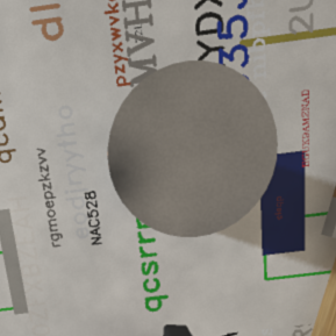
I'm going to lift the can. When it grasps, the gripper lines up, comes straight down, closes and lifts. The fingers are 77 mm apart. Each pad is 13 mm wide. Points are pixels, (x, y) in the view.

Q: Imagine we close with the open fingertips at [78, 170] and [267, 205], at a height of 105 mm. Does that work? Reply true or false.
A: true
